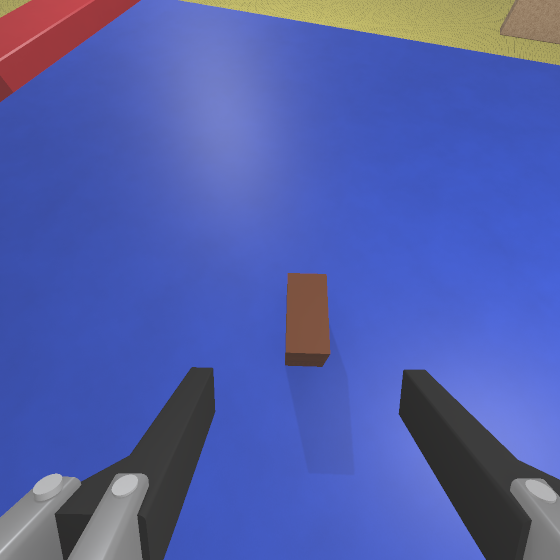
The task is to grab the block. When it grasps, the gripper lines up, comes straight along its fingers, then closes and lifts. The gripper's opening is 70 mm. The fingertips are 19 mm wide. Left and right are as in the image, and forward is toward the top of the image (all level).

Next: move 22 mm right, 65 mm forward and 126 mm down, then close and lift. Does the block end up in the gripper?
Yes.

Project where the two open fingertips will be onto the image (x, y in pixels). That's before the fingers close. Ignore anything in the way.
(276, 329) and (358, 330)

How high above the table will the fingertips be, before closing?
21 mm
